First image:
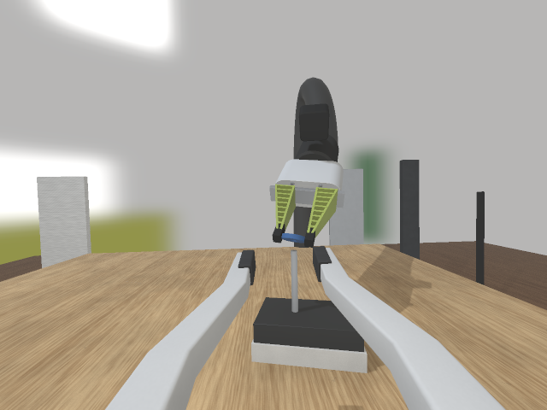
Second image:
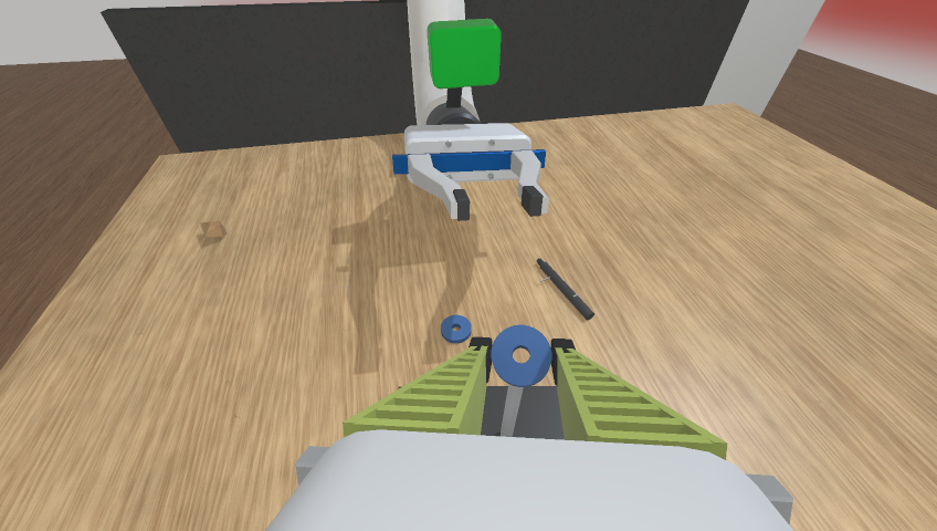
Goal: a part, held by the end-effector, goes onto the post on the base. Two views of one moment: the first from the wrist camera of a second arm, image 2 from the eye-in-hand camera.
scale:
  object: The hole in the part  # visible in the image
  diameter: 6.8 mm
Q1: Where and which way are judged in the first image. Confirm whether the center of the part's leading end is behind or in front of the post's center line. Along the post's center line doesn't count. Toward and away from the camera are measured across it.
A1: in front
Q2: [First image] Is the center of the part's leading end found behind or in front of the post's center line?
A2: in front
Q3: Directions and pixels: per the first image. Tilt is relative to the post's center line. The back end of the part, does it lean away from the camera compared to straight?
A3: Yes
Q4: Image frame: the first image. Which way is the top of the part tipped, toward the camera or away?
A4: away
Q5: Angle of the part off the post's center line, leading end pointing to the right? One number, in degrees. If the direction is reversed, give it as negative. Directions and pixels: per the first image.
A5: -10
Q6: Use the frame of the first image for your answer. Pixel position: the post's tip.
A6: [293, 250]
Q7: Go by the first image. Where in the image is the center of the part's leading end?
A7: [293, 240]
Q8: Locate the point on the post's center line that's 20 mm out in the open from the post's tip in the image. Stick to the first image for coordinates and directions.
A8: [293, 230]
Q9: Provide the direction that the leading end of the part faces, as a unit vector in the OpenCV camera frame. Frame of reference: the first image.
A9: [-0.17, 0.95, -0.27]
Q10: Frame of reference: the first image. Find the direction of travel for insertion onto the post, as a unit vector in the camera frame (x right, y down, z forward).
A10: [0.02, 1.00, 0.03]
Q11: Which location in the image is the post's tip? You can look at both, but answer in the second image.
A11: [518, 375]
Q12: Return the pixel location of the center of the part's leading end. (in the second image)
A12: [521, 356]
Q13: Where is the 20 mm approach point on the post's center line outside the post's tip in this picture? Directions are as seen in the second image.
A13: [523, 347]
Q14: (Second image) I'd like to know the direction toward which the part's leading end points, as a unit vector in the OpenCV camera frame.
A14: [0.13, 0.45, 0.89]
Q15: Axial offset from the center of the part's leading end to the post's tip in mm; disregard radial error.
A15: 10.2 mm
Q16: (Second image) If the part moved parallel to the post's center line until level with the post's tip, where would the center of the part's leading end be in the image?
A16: [518, 370]
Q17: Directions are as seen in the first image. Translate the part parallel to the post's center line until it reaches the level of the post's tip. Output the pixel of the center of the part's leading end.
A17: [293, 250]
